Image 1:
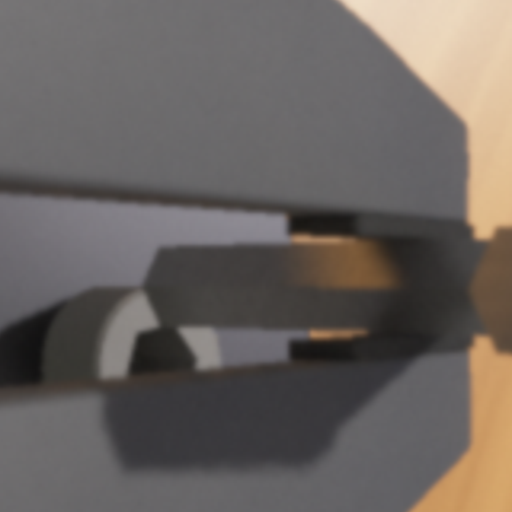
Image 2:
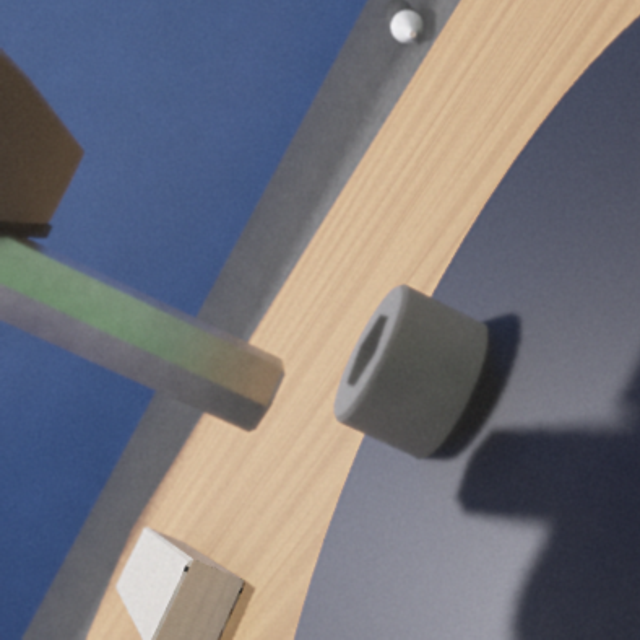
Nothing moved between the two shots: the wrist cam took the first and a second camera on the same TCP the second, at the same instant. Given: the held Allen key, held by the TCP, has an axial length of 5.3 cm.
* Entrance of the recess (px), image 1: x=161, y=369
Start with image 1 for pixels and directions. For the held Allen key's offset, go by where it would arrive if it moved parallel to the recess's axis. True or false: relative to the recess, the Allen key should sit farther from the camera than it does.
True
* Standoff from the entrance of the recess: 6 mm
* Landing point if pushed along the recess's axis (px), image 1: x=130, y=286
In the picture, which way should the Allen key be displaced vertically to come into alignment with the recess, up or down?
Down
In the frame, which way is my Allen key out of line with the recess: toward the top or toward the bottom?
top
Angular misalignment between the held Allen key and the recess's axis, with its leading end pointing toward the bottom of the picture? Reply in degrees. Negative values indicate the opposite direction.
-0.3
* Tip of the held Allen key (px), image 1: x=173, y=286
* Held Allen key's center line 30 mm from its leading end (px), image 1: x=464, y=286
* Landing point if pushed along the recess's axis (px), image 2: x=334, y=426
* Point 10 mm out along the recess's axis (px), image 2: x=259, y=298
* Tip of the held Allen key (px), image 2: x=270, y=397
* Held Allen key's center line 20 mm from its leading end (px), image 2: x=32, y=286
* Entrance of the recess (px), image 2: x=367, y=350
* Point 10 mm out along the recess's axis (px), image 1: x=239, y=373
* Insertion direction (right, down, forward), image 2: [0.85, 0.45, 0.27]
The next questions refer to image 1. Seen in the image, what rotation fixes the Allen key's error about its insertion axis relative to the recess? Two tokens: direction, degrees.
anticlockwise 9.7
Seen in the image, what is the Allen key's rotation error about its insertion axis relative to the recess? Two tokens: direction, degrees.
clockwise 9.7
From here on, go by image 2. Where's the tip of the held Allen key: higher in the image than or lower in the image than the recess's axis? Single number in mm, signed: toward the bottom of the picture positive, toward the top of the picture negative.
7
